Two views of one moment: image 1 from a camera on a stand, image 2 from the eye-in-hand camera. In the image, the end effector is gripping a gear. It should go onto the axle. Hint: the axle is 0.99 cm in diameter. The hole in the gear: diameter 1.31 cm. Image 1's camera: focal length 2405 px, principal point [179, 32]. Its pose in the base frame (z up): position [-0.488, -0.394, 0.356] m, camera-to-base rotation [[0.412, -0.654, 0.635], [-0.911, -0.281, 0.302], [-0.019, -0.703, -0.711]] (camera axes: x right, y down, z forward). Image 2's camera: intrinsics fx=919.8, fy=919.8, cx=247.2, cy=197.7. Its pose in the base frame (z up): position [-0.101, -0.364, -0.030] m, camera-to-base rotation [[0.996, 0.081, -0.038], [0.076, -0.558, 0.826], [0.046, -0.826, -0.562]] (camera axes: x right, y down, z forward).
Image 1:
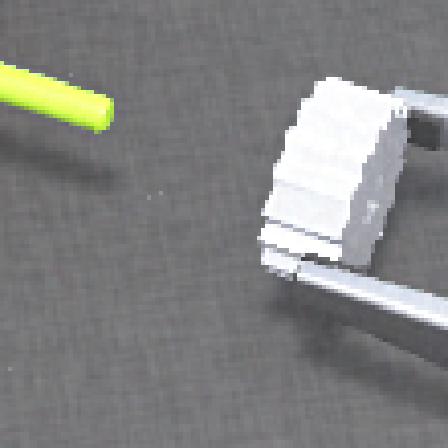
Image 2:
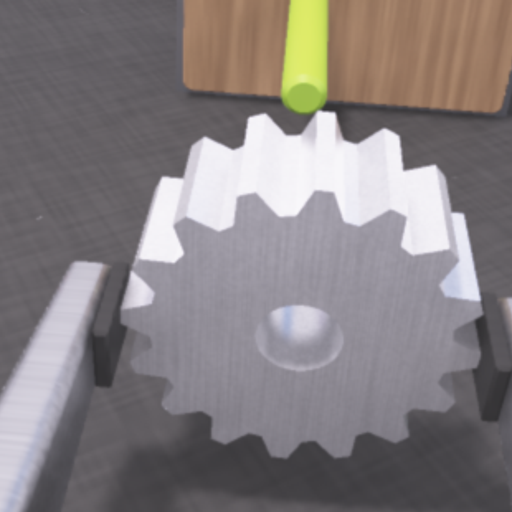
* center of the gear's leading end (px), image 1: [298, 174]
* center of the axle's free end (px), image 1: [108, 116]
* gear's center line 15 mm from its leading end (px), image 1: [351, 191]
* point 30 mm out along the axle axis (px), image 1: [209, 149]
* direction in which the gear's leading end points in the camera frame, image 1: [-0.91, -0.29, 0.30]
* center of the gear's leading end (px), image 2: [303, 251]
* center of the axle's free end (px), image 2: [303, 97]
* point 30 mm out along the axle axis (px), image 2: [299, 171]
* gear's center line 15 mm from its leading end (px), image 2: [300, 311]
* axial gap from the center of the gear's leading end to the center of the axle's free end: 55.1 mm
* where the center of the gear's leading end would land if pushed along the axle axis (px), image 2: [310, 97]
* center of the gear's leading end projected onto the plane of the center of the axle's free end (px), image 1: [110, 113]

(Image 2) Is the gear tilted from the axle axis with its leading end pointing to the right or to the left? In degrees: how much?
0°

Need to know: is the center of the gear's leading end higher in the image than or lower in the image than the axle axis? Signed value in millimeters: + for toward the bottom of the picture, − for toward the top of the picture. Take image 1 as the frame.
-1.1

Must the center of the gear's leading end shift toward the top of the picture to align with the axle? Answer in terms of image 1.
no
